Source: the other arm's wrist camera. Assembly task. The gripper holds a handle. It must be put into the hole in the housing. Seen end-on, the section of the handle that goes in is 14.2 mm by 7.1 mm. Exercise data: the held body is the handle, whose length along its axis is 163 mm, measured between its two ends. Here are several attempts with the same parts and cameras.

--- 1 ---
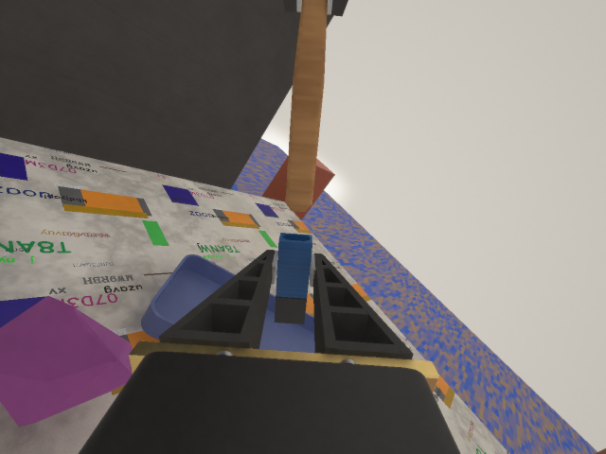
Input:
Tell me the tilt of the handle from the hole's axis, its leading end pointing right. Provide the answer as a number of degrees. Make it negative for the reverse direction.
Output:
0
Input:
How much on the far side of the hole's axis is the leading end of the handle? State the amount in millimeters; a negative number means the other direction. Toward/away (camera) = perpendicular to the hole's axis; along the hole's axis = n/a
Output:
0.0
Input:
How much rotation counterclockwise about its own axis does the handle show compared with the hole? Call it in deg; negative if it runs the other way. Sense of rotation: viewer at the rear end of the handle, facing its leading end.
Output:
0
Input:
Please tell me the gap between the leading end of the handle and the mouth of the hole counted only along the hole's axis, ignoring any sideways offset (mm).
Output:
15.8 mm

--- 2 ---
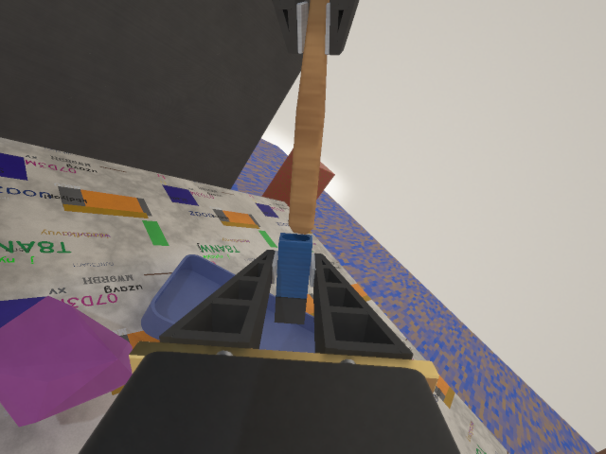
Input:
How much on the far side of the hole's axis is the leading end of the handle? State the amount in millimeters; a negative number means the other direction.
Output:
0.2
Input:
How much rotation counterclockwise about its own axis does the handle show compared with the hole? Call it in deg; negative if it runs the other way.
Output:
-13
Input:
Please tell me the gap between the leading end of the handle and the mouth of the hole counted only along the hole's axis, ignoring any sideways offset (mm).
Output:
3.1 mm

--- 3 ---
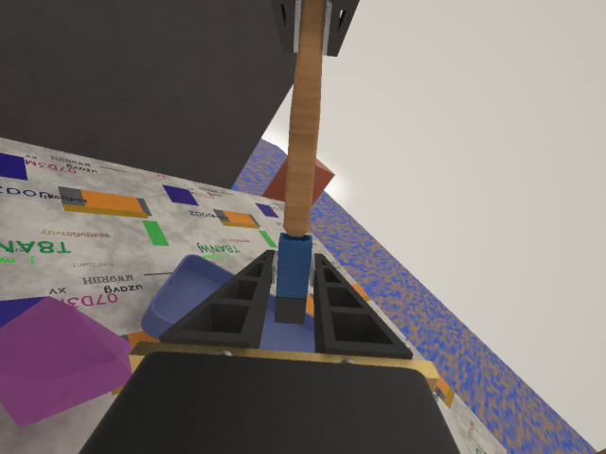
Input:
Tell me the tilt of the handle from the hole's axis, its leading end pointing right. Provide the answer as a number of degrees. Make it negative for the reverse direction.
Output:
0
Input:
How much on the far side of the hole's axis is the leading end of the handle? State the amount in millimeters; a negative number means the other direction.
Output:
0.0
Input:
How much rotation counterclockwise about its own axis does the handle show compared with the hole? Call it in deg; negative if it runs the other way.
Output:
0
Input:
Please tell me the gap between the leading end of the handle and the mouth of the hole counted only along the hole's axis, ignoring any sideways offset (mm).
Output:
1.5 mm

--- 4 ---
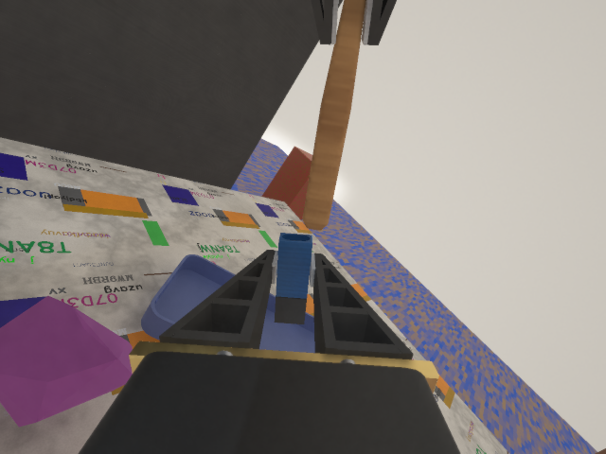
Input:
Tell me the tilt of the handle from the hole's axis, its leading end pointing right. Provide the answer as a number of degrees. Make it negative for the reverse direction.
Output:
-4
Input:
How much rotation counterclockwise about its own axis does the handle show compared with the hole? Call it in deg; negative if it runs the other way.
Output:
-5
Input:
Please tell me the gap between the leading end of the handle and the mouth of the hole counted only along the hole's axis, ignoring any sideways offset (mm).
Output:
6.4 mm

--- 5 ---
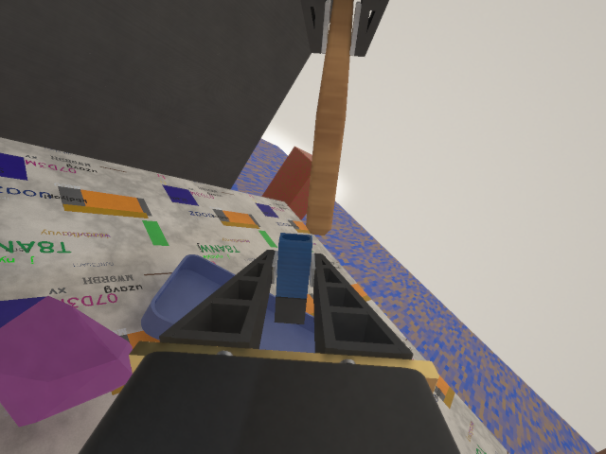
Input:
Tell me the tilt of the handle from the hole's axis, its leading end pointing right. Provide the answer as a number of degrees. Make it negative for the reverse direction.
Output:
0
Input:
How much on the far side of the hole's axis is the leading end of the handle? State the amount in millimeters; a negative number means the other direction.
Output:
2.3
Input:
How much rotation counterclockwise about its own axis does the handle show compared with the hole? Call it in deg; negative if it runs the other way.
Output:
-5
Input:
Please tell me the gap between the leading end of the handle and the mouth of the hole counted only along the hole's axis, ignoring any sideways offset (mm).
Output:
2.5 mm

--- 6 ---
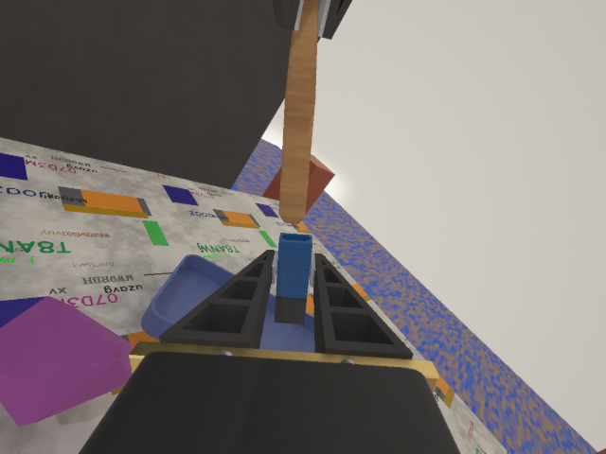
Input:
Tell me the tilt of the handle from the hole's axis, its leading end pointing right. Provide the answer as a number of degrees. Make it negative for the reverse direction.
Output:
0
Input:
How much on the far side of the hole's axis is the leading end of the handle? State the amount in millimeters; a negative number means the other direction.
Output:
0.1
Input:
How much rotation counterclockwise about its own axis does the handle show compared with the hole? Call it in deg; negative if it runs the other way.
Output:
-5
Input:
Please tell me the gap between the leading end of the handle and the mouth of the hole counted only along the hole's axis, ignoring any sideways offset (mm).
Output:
8.7 mm

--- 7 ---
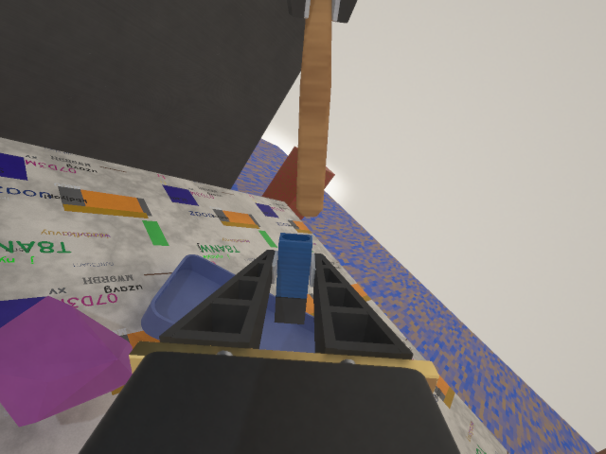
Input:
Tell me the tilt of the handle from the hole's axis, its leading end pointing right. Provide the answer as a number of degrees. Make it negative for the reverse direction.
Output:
3
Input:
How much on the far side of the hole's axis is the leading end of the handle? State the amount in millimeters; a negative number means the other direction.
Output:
-0.5
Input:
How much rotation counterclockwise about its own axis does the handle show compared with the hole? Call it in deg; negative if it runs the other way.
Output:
-3
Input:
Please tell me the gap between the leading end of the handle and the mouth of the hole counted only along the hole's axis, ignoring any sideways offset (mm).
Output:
13.7 mm

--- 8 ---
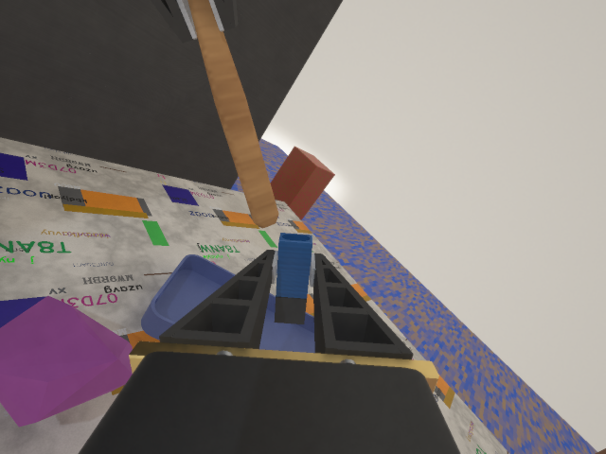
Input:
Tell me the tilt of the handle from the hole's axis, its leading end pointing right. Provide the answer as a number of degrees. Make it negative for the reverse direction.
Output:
18
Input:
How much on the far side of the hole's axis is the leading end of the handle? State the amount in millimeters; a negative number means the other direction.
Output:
-3.9
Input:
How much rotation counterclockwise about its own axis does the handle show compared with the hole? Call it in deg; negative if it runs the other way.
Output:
30
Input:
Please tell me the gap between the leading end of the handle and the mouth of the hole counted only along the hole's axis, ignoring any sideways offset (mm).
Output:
8.0 mm
